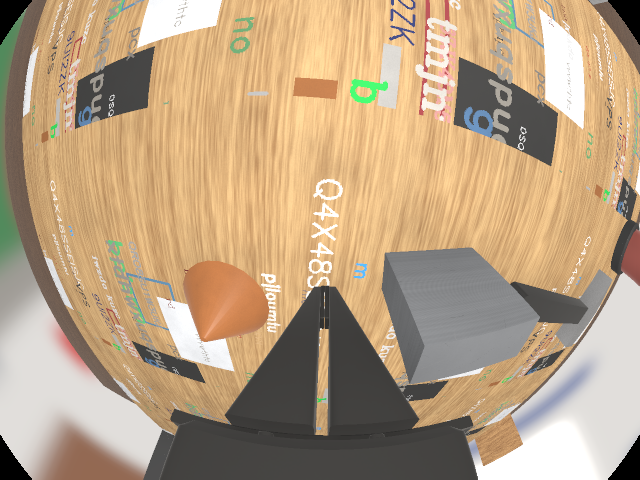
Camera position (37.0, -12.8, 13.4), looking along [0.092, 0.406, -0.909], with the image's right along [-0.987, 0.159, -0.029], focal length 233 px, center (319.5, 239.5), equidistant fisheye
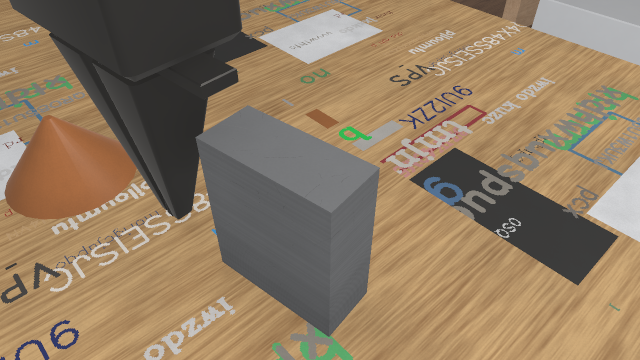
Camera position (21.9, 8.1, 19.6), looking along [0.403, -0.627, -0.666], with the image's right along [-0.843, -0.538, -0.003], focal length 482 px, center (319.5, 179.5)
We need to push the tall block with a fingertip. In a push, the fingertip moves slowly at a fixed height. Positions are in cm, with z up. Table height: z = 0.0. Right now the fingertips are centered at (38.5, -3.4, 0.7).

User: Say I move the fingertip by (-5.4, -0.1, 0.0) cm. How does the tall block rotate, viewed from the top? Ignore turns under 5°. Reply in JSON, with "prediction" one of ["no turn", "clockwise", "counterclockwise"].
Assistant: {"prediction": "no turn"}
